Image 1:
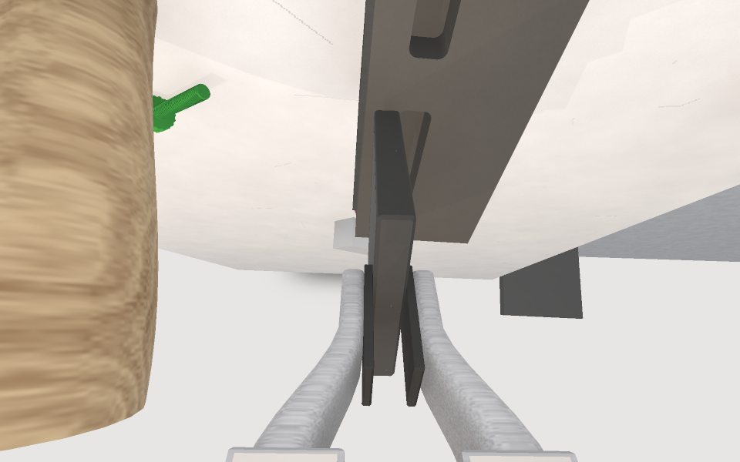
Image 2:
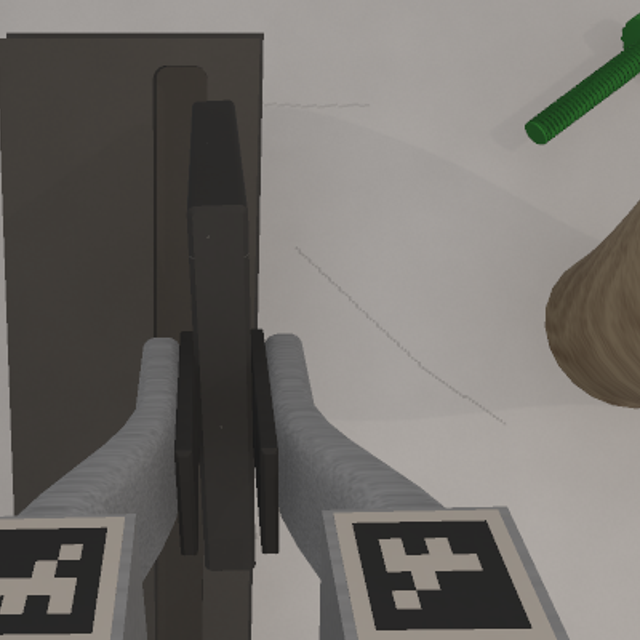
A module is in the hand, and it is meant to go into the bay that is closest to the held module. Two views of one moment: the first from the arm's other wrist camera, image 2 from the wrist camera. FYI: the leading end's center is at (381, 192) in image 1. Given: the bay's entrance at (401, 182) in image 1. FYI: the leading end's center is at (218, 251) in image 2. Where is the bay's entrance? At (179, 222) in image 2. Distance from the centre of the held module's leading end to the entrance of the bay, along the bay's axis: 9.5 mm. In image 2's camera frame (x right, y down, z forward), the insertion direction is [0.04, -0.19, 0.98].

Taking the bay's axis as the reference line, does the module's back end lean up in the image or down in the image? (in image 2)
Down

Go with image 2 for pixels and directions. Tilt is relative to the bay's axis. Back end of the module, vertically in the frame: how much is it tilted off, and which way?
13°, down

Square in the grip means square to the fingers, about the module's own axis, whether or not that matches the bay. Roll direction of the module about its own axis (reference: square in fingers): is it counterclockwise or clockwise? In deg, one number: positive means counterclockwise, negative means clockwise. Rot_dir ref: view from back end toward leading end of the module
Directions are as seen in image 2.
0

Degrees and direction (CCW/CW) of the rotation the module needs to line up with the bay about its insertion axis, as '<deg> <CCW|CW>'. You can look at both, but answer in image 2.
3 CW

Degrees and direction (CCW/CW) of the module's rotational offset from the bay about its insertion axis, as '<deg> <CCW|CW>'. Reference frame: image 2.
3 CCW

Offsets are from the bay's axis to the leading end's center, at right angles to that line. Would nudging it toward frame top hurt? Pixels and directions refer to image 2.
No

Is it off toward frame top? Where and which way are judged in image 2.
No
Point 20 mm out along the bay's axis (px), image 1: (403, 223)
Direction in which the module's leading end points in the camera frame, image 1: [0.00, -0.64, 0.77]
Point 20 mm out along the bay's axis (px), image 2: (176, 240)
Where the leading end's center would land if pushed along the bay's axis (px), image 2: (217, 242)
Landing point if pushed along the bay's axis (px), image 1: (381, 173)

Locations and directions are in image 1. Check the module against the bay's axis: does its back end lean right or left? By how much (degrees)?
Right, 2 degrees

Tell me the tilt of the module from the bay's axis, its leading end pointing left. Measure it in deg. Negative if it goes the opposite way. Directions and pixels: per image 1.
2
